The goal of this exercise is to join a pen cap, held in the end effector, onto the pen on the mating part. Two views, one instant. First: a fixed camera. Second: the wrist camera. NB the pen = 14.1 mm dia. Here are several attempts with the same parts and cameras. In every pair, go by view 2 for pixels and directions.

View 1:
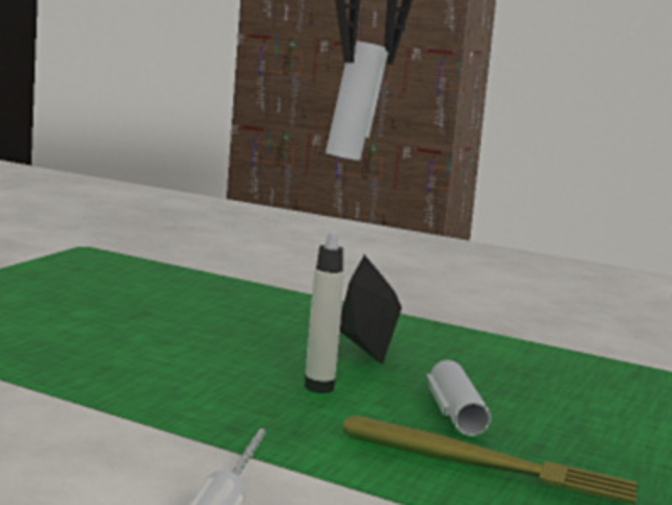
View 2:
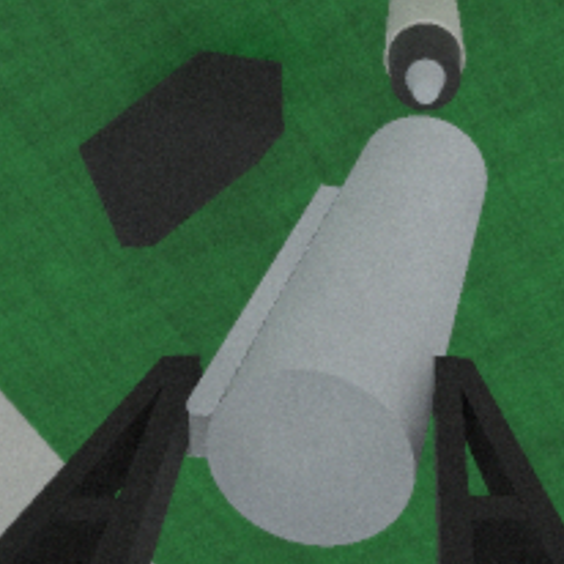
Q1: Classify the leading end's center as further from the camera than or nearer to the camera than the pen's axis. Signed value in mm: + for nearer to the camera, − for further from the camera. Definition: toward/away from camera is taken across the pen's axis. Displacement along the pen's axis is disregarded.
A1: +1.8

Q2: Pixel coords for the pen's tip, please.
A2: [425, 92]

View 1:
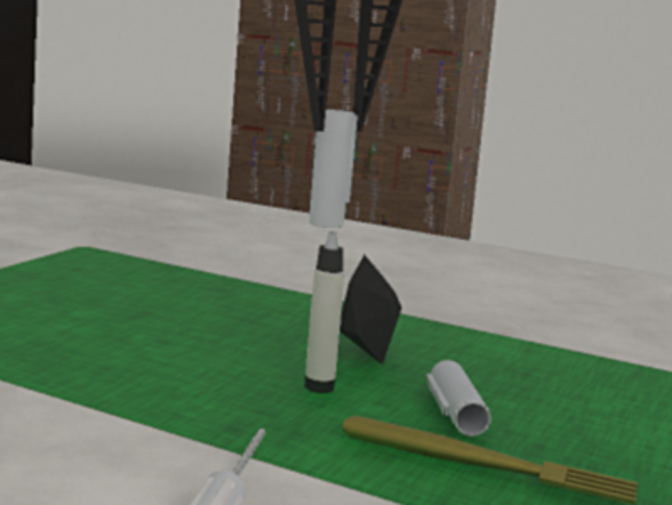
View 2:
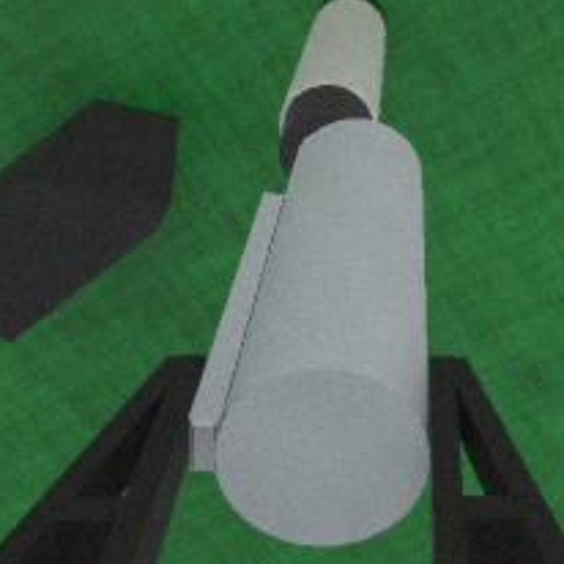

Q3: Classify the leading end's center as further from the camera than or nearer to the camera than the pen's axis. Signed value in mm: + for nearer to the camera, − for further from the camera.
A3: +2.8

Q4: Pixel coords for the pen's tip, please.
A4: [317, 176]

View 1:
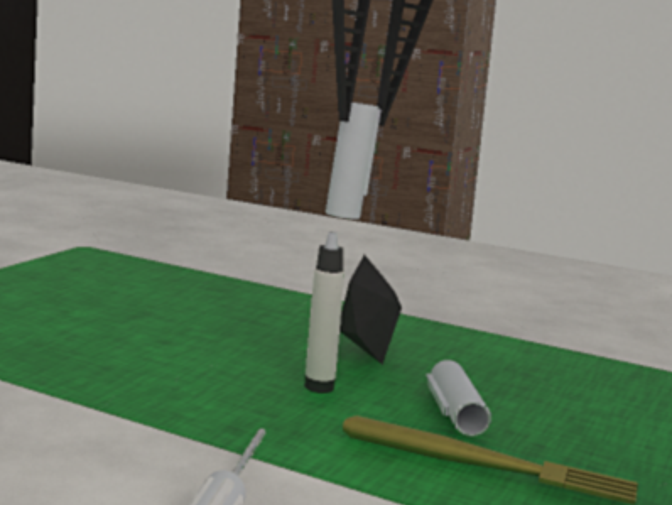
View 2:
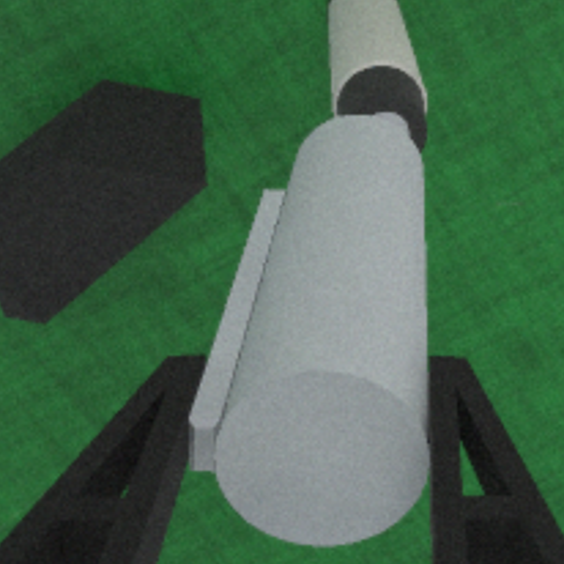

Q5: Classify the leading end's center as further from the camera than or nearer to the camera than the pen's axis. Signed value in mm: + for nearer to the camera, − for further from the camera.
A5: +1.5

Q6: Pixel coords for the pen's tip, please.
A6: [389, 153]

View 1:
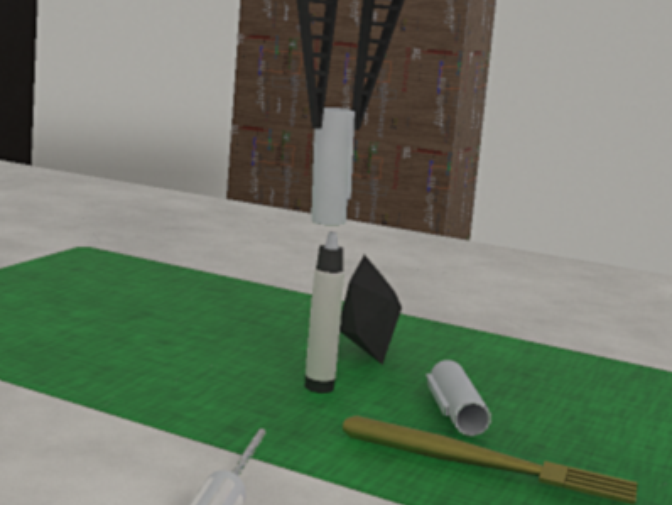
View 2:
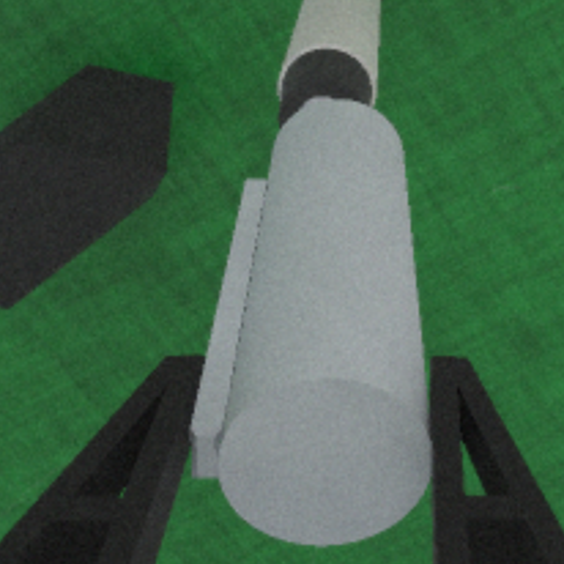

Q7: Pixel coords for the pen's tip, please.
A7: [318, 140]
